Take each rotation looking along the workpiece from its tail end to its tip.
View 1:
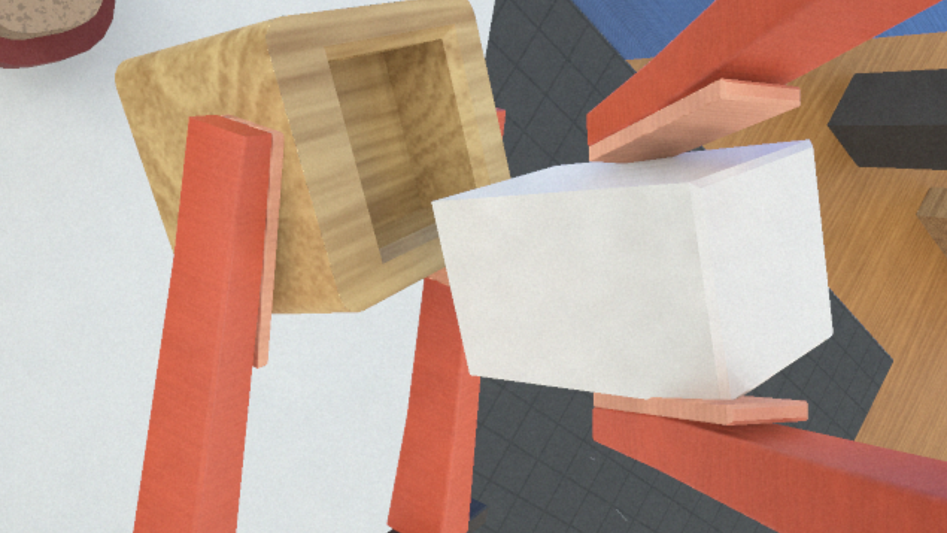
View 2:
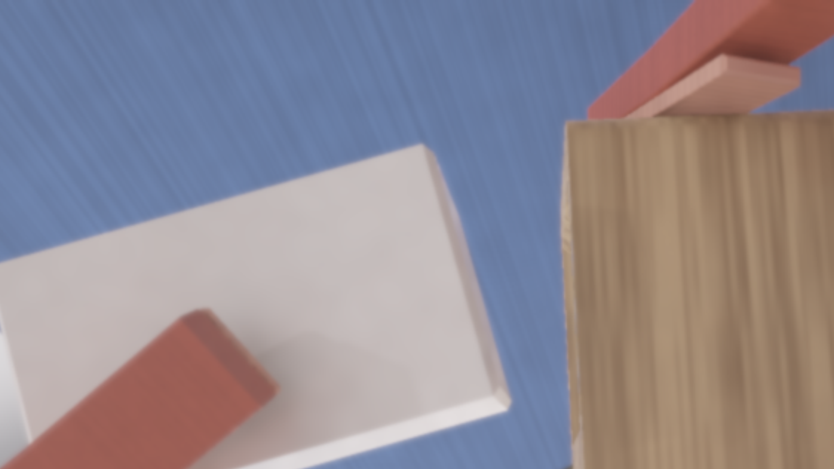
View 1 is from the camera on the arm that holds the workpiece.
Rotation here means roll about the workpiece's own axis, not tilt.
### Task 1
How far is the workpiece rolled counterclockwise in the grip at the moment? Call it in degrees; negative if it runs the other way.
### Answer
18
